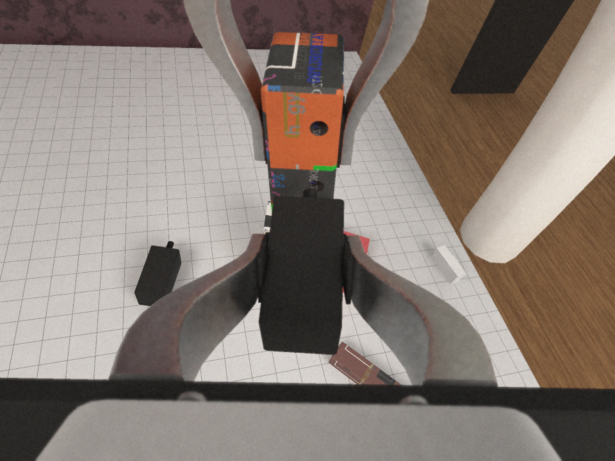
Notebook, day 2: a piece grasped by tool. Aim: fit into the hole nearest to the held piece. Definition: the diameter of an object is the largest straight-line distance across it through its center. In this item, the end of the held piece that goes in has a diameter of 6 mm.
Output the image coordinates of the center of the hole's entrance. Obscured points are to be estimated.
x=316, y=186
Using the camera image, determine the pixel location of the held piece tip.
x=310, y=192
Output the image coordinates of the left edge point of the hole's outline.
x=308, y=185
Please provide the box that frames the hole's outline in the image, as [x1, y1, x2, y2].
[308, 180, 324, 191]
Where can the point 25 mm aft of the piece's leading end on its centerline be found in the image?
x=306, y=242
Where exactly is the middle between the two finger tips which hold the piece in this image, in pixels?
x=305, y=252
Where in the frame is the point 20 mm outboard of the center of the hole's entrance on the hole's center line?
x=314, y=223
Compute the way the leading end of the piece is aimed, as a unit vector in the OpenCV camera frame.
[0.06, -0.79, 0.62]
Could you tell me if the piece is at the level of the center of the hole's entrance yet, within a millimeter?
No
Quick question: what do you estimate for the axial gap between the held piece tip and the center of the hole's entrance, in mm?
6 mm
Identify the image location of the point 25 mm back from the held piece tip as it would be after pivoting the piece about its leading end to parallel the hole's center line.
x=306, y=242
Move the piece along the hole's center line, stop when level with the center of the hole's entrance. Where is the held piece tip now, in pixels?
x=311, y=182
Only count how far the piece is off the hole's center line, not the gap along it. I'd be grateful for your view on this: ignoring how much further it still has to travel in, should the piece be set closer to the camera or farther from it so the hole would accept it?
farther
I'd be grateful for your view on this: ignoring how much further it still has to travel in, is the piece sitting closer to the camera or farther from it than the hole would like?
closer
